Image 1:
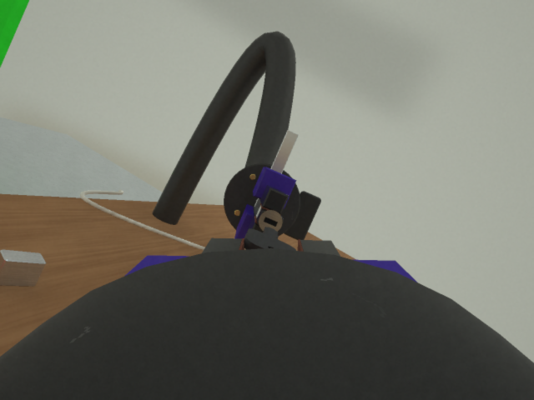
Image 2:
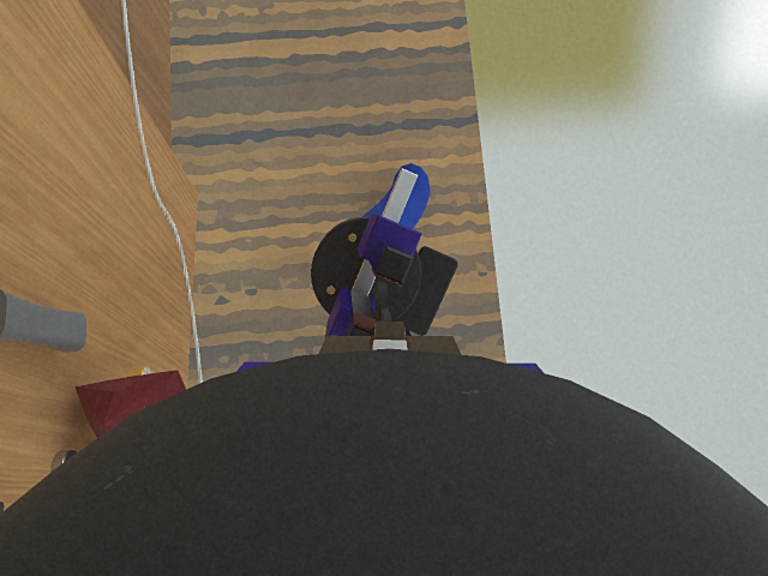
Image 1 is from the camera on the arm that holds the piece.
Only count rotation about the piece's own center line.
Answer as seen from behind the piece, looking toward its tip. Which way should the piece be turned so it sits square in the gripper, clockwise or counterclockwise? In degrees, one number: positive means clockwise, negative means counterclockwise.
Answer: -23.4

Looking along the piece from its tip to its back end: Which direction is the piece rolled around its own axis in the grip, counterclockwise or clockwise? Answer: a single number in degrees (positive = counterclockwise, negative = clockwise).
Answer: +23.4

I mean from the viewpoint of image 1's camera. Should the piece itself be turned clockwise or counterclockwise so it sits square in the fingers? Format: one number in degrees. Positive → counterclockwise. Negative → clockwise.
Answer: +23.4
